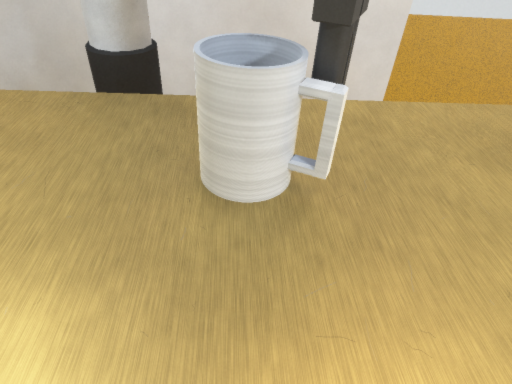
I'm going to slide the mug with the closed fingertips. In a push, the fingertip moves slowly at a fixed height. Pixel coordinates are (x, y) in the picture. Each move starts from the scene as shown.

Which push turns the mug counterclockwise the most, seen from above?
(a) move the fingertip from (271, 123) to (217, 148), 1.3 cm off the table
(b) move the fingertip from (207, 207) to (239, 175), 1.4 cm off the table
(a)
